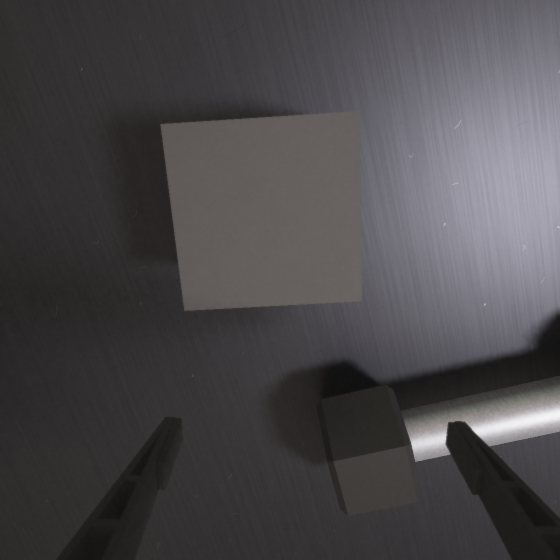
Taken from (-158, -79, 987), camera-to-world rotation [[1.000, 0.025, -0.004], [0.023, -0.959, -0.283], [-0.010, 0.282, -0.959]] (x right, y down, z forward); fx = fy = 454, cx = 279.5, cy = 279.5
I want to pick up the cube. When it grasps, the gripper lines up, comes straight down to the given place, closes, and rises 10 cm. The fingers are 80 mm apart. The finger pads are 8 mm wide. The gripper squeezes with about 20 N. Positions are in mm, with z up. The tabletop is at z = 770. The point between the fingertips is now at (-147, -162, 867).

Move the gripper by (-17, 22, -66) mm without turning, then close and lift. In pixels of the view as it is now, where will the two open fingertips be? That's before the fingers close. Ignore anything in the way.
(173, 291) and (359, 294)

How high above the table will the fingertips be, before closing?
31 mm

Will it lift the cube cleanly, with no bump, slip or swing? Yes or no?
No

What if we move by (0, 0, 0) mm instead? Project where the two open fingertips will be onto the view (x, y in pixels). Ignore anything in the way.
(181, 428) and (444, 432)

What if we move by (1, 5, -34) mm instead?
(204, 362) and (419, 365)
